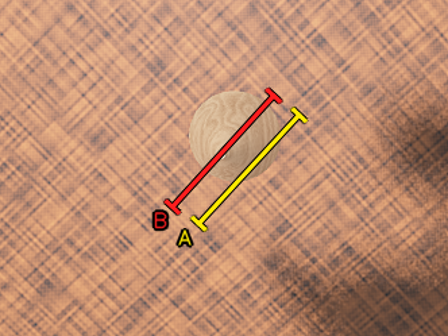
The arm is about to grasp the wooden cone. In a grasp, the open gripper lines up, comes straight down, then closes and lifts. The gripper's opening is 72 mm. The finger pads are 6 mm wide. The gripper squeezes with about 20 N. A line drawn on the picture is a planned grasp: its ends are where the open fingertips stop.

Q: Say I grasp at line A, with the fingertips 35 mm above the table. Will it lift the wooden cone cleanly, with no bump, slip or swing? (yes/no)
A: no
